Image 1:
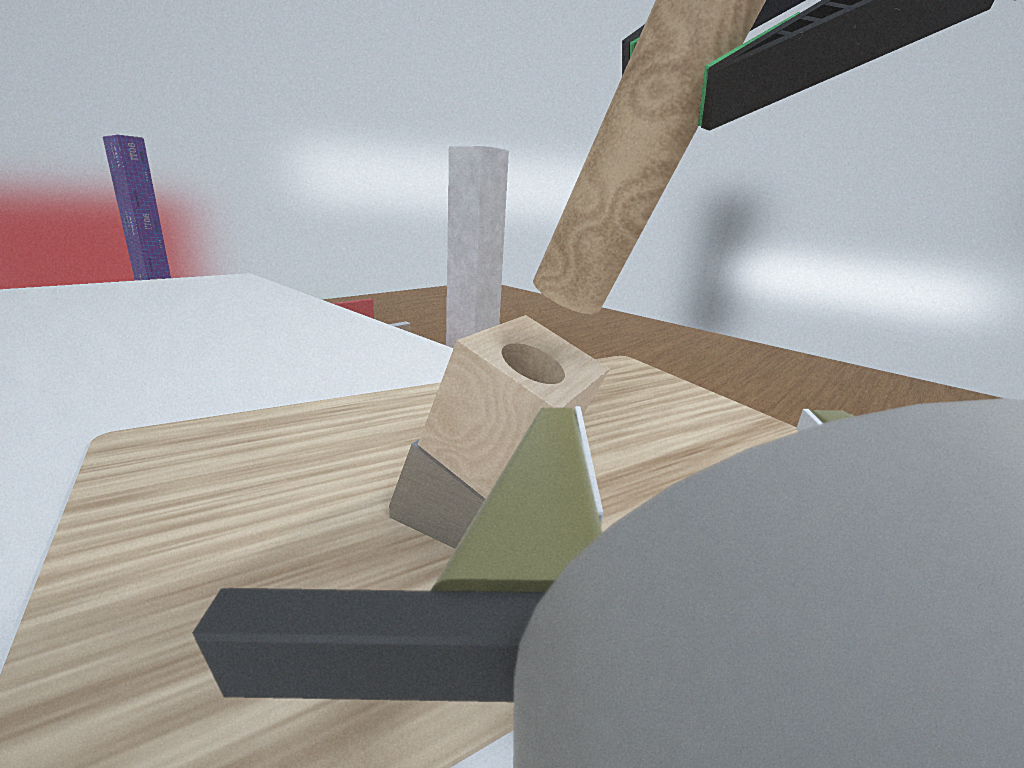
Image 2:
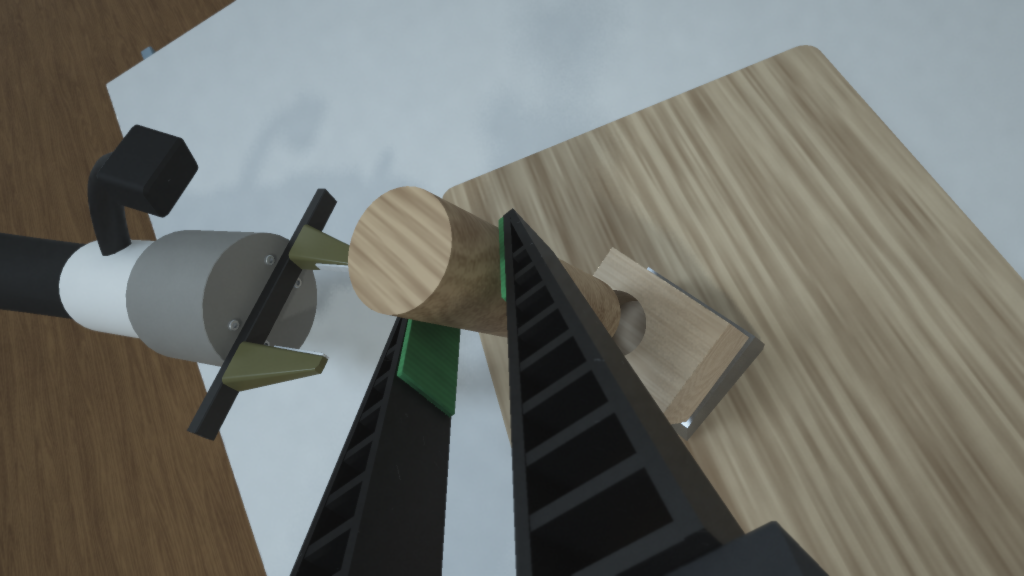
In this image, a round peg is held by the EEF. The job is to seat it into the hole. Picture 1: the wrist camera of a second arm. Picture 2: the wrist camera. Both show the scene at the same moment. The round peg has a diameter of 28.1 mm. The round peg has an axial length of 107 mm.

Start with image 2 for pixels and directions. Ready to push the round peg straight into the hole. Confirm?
Yes. It's lined up and straight, so guide it straight in.
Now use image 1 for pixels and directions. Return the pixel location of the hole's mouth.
(533, 362)
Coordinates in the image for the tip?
(566, 294)
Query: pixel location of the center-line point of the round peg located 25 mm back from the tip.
(596, 233)
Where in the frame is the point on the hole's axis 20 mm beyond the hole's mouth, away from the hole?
(553, 322)
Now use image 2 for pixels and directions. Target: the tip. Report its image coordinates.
(584, 313)
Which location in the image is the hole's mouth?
(612, 323)
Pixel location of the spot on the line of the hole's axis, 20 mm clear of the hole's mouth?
(595, 317)
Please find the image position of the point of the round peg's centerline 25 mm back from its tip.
(556, 304)
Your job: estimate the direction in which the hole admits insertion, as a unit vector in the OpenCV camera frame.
[0.48, 0.17, 0.86]
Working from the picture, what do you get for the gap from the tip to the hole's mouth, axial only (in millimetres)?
32.3 mm
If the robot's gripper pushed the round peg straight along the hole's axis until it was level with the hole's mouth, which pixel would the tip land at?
(612, 323)
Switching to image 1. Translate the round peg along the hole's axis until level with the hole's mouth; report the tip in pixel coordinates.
(533, 362)
